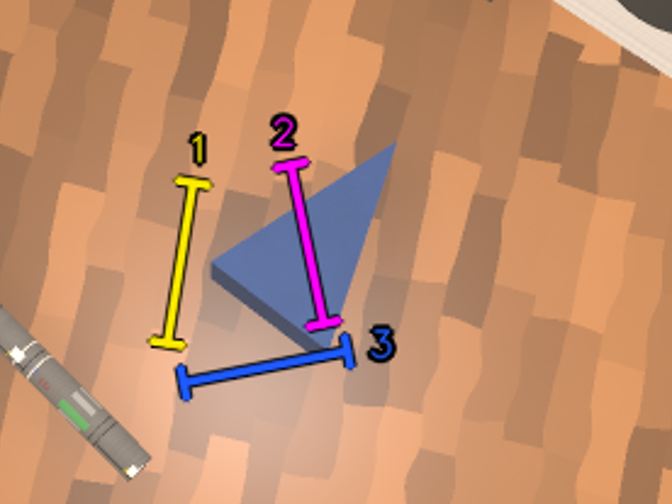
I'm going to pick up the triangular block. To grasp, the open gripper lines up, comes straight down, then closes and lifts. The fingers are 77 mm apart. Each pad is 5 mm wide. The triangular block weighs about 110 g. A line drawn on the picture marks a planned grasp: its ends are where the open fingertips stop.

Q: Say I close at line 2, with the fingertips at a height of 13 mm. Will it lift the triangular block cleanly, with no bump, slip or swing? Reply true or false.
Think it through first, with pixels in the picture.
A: Open fingertips: (290, 165) and (323, 323)
Way in: a finger hits the triangular block at (325, 317).
Answer: false
